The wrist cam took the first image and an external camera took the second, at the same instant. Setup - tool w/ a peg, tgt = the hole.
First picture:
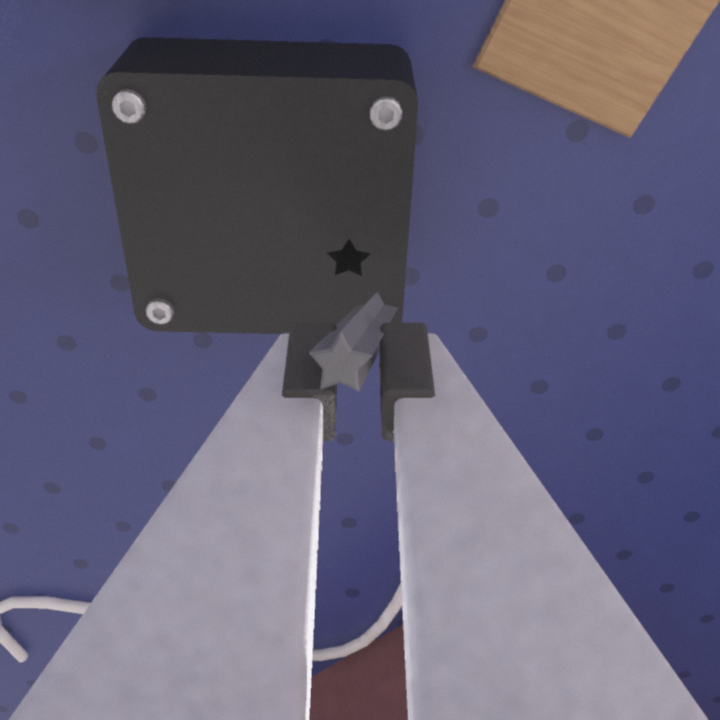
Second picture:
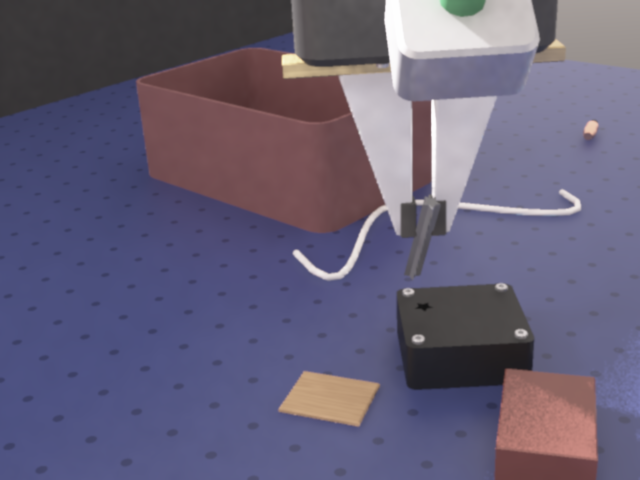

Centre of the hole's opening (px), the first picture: (348, 259)
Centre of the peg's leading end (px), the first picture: (376, 313)
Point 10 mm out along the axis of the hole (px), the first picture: (348, 286)
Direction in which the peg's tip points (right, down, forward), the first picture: [0.11, -0.19, 0.98]
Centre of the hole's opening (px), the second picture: (423, 306)
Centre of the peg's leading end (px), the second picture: (411, 273)
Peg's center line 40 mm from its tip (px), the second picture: (427, 217)
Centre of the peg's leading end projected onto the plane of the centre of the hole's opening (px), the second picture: (412, 305)
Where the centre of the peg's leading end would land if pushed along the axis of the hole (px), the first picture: (375, 266)
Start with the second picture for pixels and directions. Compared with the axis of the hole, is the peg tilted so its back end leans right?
Yes
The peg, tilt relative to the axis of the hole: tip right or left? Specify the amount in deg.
Left, 10°
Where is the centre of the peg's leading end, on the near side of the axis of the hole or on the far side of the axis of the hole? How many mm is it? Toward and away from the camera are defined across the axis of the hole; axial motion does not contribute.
Far side, 0.8 mm
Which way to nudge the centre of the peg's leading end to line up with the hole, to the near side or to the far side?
Near side
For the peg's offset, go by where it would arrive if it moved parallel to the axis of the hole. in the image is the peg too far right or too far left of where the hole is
too far left
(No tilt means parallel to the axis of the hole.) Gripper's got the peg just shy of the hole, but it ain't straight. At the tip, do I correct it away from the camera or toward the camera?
Toward
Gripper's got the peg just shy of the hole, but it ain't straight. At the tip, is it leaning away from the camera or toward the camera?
Away
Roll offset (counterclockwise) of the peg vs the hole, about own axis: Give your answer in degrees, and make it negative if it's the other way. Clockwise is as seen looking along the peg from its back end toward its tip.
2
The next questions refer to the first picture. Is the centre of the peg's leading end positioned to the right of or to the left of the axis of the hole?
Right
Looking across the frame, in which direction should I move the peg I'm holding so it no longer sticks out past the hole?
To the left.
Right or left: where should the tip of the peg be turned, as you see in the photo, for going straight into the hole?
left
